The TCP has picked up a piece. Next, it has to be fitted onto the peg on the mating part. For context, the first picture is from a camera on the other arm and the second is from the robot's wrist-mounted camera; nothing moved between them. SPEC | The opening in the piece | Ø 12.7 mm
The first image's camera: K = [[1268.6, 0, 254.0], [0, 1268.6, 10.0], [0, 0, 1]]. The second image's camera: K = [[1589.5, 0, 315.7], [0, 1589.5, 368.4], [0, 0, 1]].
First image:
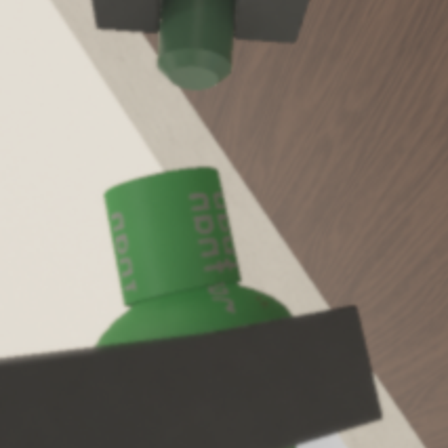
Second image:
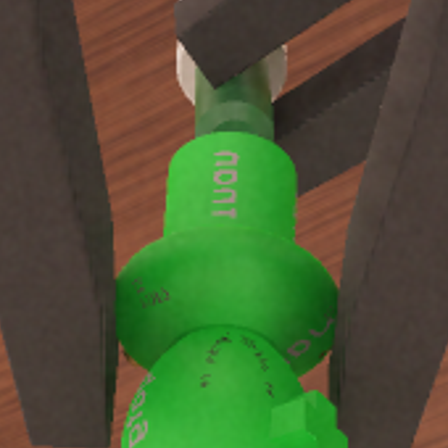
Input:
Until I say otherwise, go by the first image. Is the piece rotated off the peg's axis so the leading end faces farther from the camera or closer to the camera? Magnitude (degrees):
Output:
closer, 14°

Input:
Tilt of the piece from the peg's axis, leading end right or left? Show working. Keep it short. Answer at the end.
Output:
Leading end at (160, 181)
20 mm back along its center line: (188, 319)
If it were straight, that would be at (149, 315)
The difference has a component of 39.1 px right
At about 7.18 px/mm, that's 39.1 / 7.18 = 5.4 mm
Its tail end leans asin(5.4 / 20) = 16° that way, so its leading end points left
Answer: left

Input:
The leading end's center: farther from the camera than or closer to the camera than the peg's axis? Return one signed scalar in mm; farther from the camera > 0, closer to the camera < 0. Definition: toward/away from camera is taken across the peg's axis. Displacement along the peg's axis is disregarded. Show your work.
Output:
The first image: leading end at (160, 181), peg at (193, 78)
The second image: leading end at (232, 175), peg at (234, 144)
Let g be the gap along the axis, d the offset away from the first image's camera, and s the offset to the right in the first image
s ≈ -3.6 mm
In the first image it looks 15.2 mm out along the axis: 0.88 g + 0.47 d = 15.2
In the second image it looks -0.4 mm across the axis (right is positive): -0.85 d + 0.53 s = -0.4
Solving: g = 18.2 mm, d = -1.8 mm
Answer: -1.8
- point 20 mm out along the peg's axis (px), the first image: (184, 199)
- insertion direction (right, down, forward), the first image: [0.04, -0.86, 0.52]
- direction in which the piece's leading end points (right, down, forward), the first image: [-0.21, -0.94, 0.26]
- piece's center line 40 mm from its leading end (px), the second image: (221, 422)
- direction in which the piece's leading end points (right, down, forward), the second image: [0.00, -0.81, 0.59]
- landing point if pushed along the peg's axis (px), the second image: (230, 119)
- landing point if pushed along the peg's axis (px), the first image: (170, 71)
